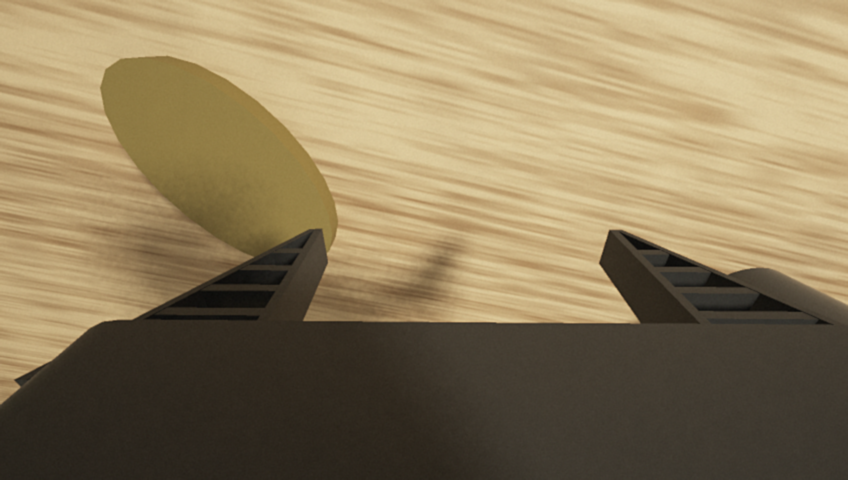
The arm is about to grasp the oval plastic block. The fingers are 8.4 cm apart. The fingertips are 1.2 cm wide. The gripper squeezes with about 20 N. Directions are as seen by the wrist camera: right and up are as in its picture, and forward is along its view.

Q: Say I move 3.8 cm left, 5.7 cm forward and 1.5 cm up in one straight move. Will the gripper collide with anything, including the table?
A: Yes.

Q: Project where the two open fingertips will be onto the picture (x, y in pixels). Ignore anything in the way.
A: (278, 211) and (457, 211)

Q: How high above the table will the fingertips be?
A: 0.5 cm
